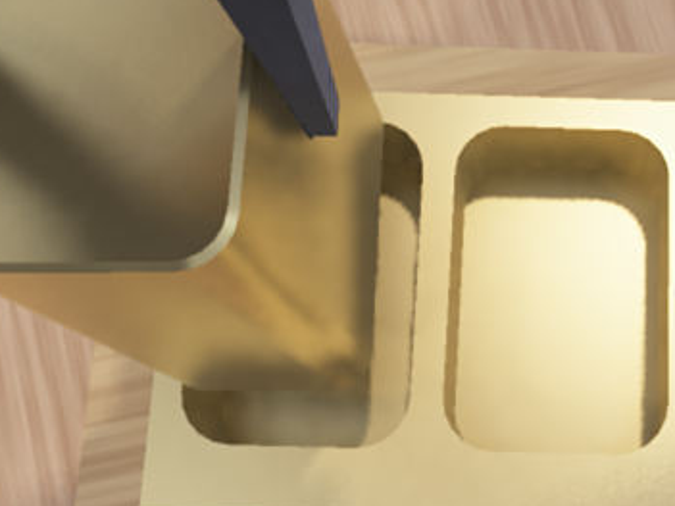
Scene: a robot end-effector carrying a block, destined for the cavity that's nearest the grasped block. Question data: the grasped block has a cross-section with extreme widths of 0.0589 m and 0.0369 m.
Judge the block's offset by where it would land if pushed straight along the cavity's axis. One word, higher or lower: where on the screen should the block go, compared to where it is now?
lower
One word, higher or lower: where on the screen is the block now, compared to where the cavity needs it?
higher
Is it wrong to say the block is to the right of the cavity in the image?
Yes
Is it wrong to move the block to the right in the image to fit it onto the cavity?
No
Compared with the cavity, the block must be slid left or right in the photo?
Right
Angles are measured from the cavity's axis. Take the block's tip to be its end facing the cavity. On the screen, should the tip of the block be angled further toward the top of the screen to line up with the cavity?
Yes
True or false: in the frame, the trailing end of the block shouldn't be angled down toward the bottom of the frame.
False
